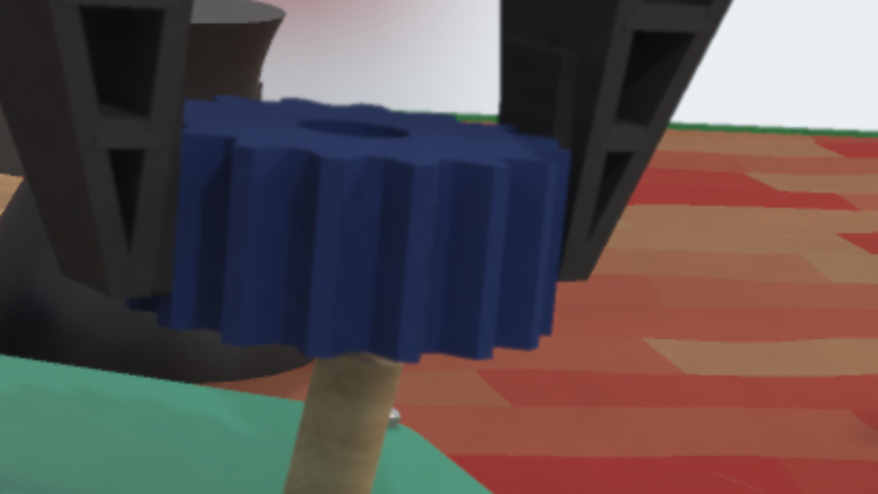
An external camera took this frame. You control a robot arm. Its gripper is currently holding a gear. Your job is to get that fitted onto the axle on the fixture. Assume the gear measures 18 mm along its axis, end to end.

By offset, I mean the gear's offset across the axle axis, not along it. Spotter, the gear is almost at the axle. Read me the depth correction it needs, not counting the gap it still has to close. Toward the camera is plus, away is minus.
-13 mm
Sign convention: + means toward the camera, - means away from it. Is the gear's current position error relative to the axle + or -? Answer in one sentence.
The error is +.
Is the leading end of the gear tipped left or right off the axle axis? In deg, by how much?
Right, 9°
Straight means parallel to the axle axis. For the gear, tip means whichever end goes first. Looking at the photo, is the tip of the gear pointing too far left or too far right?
It's pointing too far right.
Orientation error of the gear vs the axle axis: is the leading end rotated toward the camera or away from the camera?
Away
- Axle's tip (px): (361, 353)
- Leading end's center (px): (339, 311)
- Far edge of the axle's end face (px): (363, 345)
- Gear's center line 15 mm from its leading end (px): (351, 162)
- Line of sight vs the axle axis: 79°
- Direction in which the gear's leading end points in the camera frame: [-0.11, 0.96, 0.27]
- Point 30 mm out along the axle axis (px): (430, 76)
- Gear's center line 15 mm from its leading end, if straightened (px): (374, 166)
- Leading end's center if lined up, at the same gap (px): (375, 298)
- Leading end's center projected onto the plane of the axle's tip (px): (324, 369)
